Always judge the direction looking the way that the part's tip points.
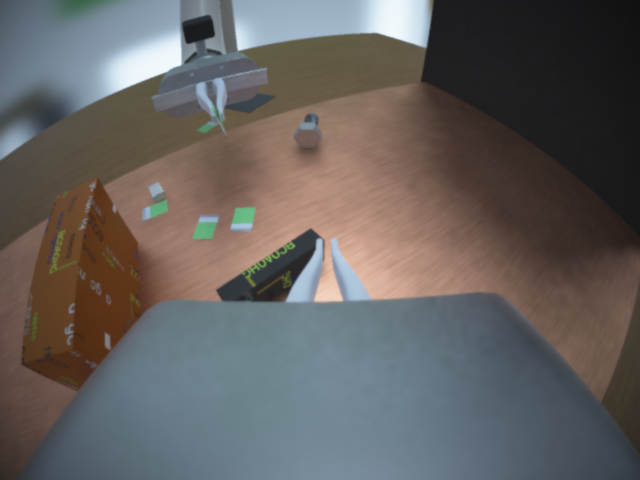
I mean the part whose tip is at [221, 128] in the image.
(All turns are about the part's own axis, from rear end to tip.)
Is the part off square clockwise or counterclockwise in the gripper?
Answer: clockwise
